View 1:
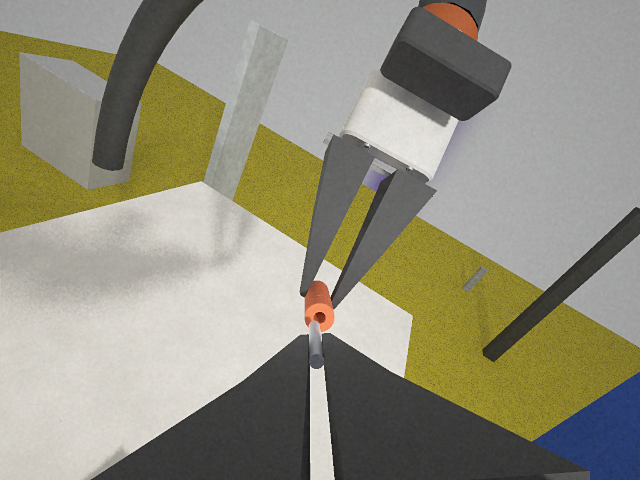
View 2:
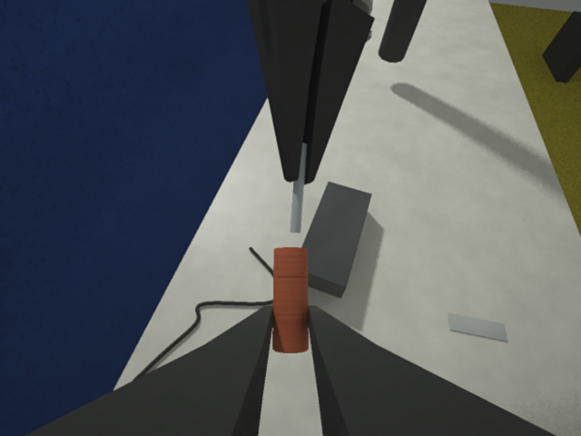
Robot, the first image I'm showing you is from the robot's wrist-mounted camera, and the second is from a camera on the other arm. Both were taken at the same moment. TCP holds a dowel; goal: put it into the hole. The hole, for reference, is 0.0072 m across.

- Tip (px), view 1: (314, 326)
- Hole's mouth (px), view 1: (319, 317)
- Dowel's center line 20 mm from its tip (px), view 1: (315, 337)
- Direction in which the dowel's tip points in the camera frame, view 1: [-0.04, -0.01, 1.00]
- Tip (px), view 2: (295, 232)
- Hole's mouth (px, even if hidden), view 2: (290, 249)
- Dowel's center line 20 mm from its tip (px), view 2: (297, 196)
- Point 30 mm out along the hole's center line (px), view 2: (290, 195)
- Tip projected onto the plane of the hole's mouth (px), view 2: (295, 249)
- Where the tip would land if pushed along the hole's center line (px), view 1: (313, 319)
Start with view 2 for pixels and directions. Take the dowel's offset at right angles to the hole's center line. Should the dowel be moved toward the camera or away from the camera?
toward the camera
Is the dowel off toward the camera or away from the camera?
away from the camera
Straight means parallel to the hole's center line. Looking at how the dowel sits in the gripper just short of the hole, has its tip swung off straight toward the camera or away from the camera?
Its tip has swung 7° away from the camera.
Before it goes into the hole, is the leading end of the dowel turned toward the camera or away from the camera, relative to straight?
away
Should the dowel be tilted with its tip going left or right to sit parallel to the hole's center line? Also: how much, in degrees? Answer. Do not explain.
4 degrees right
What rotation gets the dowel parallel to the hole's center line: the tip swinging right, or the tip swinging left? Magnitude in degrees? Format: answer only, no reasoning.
4 degrees right
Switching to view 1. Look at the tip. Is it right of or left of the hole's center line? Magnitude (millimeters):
3.4 mm left
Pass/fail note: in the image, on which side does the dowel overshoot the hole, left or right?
Left
